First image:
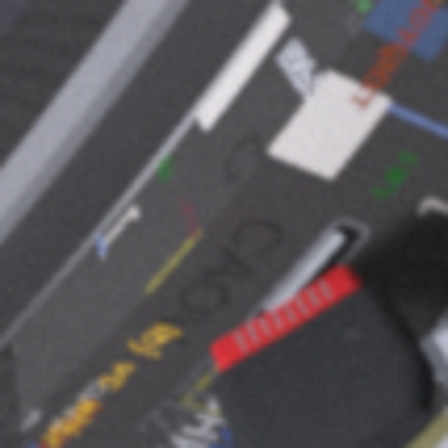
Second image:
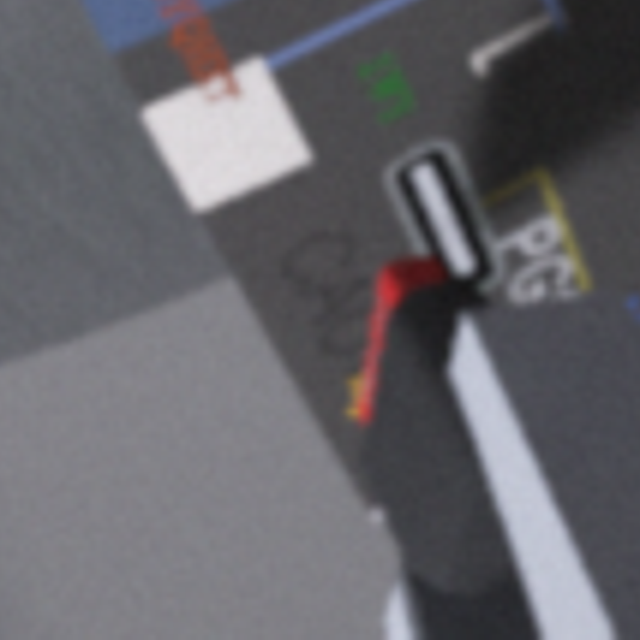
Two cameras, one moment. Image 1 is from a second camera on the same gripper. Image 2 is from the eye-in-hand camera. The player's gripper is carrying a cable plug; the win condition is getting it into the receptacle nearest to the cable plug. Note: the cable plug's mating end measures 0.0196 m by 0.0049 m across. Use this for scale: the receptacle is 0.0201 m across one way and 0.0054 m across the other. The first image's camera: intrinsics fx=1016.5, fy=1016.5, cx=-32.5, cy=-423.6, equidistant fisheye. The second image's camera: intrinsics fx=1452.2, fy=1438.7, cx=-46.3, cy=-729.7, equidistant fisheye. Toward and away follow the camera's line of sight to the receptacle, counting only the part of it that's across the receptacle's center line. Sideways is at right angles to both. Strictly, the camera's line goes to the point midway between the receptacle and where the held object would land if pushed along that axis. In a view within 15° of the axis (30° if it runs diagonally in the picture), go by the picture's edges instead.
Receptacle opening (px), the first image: [307, 279]
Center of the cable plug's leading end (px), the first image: [285, 314]
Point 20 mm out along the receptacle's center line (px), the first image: [356, 374]
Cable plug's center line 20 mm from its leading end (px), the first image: [341, 422]
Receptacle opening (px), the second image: [447, 225]
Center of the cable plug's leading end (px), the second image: [396, 337]
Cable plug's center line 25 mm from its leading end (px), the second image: [496, 522]
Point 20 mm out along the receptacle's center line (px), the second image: [524, 352]
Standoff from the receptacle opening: 0.0114 m
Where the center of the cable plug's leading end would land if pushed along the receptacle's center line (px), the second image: [360, 265]
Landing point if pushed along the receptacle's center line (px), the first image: [260, 261]
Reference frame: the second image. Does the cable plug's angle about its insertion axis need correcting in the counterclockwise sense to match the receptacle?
Yes.
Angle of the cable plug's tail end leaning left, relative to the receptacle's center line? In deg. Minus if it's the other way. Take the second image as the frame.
-1
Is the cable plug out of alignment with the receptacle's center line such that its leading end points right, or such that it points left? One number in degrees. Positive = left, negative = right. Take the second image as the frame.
+1
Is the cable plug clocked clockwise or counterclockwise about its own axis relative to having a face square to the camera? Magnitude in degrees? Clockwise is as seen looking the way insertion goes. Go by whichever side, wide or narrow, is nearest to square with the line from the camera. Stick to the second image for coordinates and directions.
Clockwise, 26°
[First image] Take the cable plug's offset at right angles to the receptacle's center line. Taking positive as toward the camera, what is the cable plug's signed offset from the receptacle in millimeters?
+7.6 mm
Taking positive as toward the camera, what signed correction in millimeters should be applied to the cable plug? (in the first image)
-7.6 mm
